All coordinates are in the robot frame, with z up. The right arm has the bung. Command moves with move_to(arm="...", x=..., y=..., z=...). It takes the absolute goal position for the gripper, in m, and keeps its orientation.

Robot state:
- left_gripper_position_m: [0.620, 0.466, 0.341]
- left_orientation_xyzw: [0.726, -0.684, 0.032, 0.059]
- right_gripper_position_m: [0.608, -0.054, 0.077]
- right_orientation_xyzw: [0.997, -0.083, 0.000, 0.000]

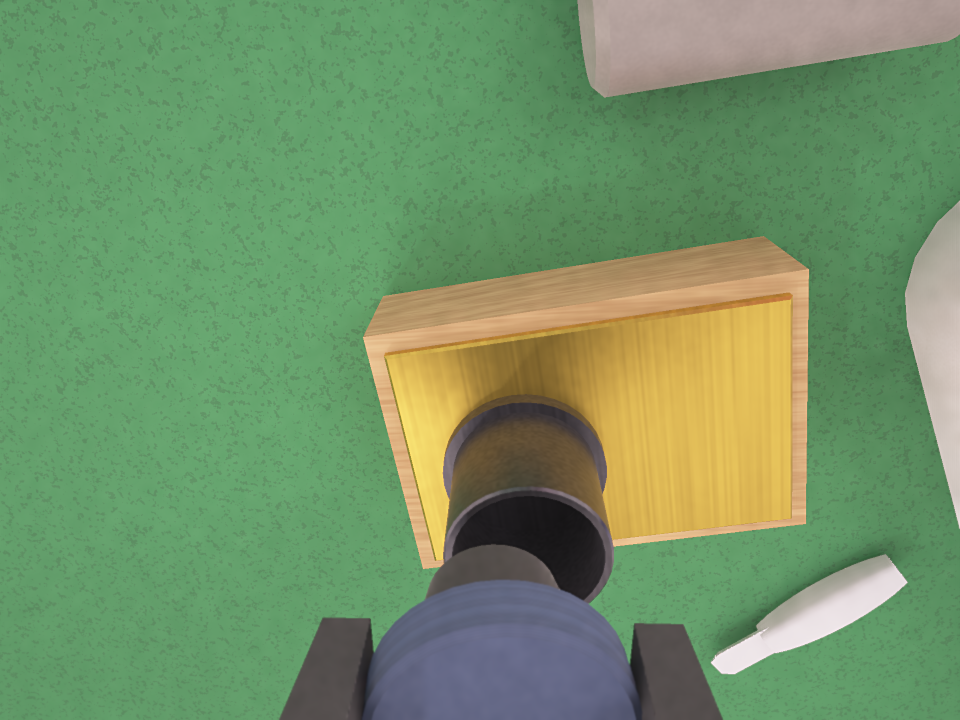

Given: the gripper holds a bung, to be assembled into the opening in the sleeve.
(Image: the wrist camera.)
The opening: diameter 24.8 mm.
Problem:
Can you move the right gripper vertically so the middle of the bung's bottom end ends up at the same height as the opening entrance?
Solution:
move_to(arm="right", x=0.608, y=-0.054, z=0.068)
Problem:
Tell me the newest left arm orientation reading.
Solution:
[0.726, -0.684, 0.032, 0.059]
